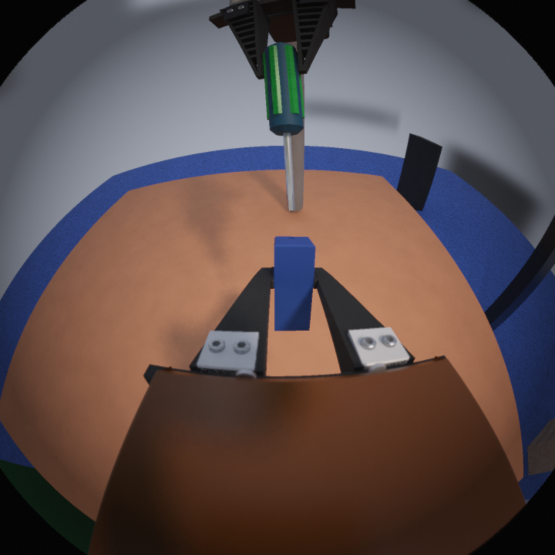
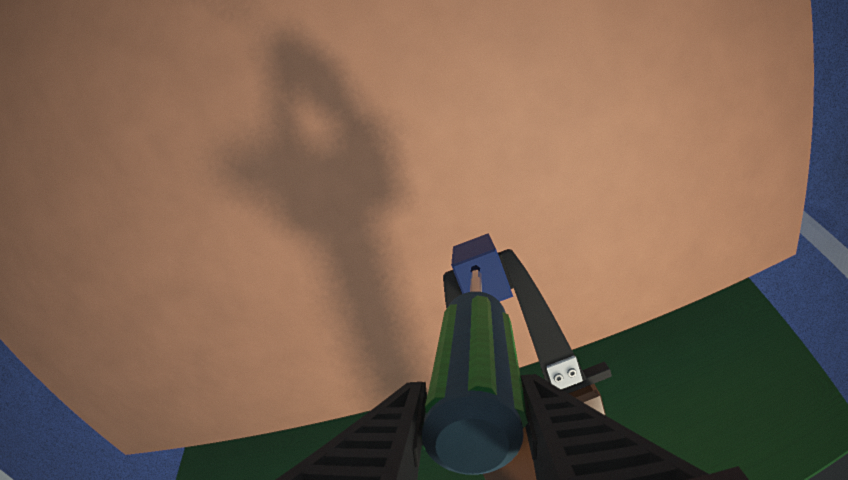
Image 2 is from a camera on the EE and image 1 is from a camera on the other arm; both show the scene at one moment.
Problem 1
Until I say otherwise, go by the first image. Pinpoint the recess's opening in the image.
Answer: (290, 237)

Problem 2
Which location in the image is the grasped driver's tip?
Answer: (291, 210)

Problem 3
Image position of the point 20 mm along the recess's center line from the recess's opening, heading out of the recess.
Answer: (290, 205)

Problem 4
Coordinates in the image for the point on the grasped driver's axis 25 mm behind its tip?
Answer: (289, 169)

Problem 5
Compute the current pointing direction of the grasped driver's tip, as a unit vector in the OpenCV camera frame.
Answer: [0.06, 0.91, 0.42]

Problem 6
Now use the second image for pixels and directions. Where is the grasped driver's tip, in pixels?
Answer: (476, 274)

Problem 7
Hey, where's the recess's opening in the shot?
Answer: (475, 269)

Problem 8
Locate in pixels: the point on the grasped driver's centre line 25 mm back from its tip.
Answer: (475, 294)

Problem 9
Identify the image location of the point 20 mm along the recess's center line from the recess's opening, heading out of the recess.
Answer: (477, 280)

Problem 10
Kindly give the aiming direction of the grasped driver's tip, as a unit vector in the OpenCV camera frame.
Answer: [0.10, -0.23, 0.97]

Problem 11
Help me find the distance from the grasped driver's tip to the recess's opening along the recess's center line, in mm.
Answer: 16.7

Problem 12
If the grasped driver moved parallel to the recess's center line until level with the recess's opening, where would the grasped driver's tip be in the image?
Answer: (474, 266)

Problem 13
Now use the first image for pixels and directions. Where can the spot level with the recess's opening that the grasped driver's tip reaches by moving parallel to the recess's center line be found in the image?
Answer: (290, 237)

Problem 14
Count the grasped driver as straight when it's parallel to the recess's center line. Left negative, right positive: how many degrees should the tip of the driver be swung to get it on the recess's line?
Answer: -3°

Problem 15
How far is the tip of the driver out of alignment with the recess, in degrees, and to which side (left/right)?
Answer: 3 degrees, right

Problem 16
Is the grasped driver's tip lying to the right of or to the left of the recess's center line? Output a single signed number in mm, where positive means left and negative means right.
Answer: -0.2

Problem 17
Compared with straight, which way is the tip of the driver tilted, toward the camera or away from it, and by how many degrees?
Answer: Away from the camera, 3°

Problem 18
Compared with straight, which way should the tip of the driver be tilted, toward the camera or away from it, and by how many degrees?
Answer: Toward the camera, 3°

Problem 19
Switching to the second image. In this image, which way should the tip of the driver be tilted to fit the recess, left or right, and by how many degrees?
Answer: Left, 2 degrees

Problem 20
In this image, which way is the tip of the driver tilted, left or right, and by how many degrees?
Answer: Right, 2 degrees

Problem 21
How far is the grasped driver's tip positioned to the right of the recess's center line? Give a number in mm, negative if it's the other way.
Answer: -0.3
